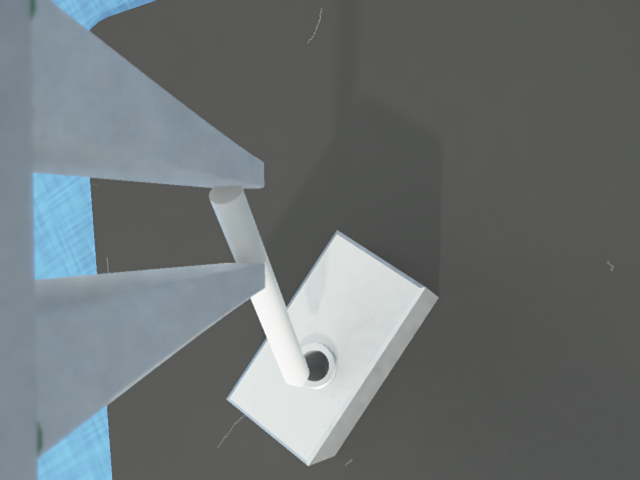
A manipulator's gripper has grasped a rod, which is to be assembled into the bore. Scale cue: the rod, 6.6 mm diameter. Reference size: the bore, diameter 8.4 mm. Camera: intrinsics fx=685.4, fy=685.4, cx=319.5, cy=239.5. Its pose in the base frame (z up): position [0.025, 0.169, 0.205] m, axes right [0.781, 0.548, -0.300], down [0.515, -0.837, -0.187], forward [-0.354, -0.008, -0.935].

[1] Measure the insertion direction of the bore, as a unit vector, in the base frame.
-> [0.00, 0.00, -1.00]
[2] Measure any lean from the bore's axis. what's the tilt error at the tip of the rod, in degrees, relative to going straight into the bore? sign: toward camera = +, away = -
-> -3.3°
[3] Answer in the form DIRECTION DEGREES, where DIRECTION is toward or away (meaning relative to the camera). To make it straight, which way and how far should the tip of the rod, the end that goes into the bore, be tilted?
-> toward 3.3
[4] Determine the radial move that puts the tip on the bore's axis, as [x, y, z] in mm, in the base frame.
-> [-1.5, 4.4, 0.0]
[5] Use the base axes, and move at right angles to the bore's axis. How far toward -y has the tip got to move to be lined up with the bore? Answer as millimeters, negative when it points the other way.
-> -4
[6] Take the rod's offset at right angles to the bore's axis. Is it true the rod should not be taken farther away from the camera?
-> Yes
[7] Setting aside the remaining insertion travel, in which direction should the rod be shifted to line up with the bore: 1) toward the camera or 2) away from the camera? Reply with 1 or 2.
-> 1
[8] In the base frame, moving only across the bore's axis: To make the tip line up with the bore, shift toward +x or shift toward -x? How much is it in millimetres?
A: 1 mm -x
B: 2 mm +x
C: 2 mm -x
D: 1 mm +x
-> C
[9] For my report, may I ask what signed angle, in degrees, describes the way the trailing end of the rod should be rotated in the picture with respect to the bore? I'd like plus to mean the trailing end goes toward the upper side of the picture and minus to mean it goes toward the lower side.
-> -33.4°
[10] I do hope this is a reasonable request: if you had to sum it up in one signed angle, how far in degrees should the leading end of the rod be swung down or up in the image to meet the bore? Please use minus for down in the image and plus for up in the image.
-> +33.4°
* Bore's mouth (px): (314, 365)
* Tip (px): (300, 382)
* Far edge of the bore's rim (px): (299, 365)
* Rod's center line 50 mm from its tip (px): (247, 248)
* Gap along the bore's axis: 8 mm
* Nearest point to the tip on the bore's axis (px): (304, 365)
